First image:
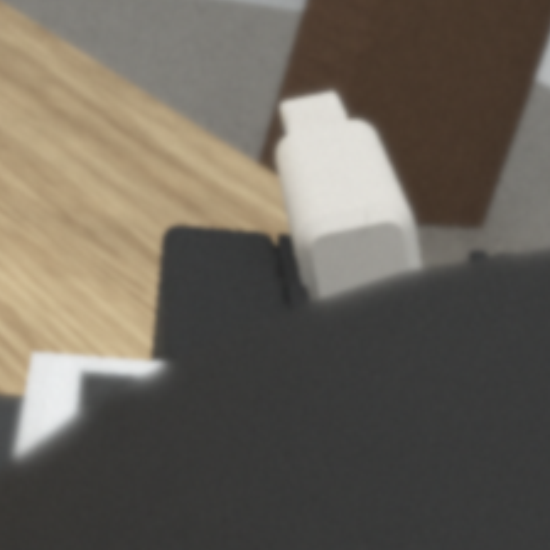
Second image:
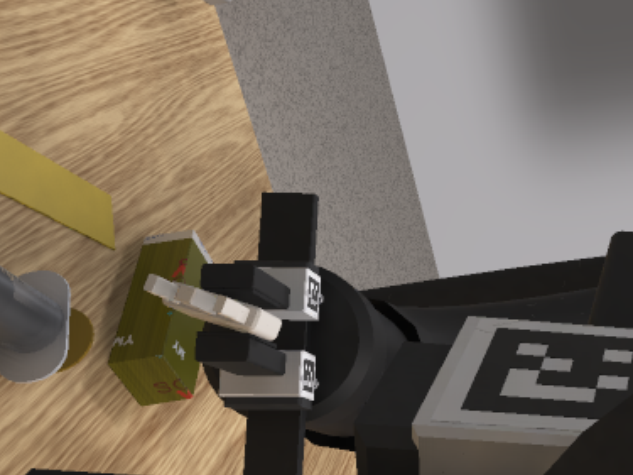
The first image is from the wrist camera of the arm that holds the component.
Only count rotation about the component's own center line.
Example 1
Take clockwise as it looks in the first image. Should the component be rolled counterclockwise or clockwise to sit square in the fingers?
clockwise
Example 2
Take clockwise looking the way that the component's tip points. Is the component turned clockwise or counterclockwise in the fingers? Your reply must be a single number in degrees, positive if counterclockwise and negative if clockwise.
17.3
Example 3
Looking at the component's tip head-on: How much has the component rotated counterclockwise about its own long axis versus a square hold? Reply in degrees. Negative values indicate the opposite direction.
-17.3
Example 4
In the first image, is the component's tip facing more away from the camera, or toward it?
away
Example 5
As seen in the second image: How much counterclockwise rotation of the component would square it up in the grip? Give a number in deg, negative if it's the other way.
17.3
